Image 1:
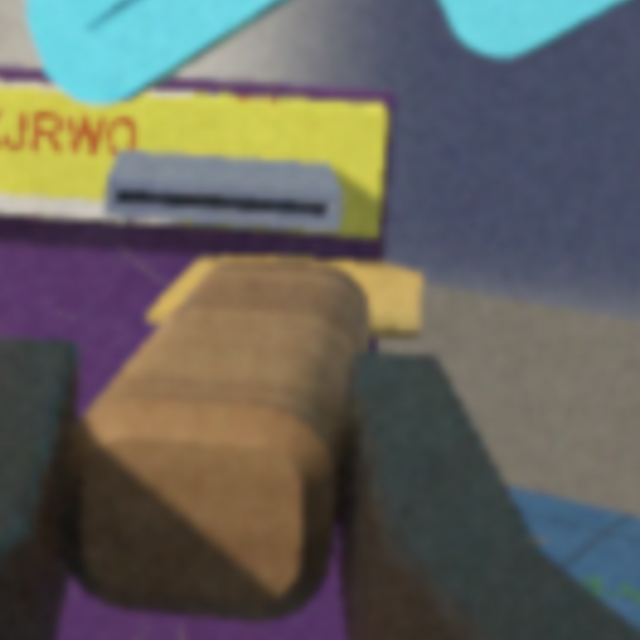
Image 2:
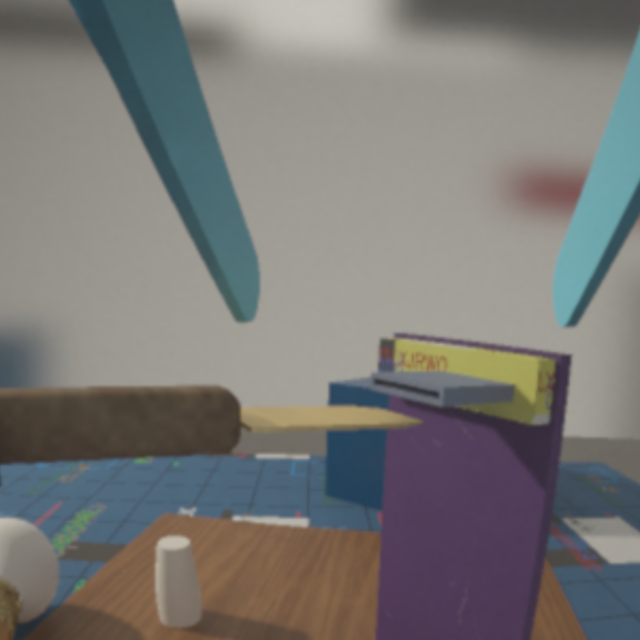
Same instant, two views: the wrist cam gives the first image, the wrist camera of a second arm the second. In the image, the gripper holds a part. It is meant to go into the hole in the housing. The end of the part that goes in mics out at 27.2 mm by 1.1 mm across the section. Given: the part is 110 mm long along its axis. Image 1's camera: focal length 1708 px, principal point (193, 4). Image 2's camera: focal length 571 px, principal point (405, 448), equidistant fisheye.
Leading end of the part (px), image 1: (312, 262)
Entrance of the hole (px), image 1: (222, 204)
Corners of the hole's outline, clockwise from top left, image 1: (117, 190), (329, 204), (328, 218), (116, 204)
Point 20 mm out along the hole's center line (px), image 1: (222, 230)
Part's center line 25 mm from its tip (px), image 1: (297, 295)
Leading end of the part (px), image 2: (401, 415)
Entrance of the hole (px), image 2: (404, 388)
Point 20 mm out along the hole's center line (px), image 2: (344, 391)
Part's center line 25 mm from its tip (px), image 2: (310, 417)
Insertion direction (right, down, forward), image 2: [0.76, -0.10, 0.64]
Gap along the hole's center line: 10.5 mm
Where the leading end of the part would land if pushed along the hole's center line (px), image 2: (431, 413)
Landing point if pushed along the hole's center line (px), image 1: (308, 247)
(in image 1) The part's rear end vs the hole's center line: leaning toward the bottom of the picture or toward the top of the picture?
Up
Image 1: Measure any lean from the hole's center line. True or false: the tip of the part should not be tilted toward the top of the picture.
False
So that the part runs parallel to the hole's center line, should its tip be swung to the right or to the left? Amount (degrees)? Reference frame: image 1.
7 degrees left
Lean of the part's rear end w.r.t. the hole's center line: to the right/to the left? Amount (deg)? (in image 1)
7 degrees left
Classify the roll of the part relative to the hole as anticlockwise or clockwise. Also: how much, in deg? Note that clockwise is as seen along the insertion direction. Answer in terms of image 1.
1 degree anticlockwise
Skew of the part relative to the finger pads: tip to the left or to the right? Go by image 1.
Right
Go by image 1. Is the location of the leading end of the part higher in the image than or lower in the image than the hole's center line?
Lower
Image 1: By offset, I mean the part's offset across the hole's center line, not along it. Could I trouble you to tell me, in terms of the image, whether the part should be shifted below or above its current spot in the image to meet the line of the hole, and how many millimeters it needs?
Above, 5.7 mm
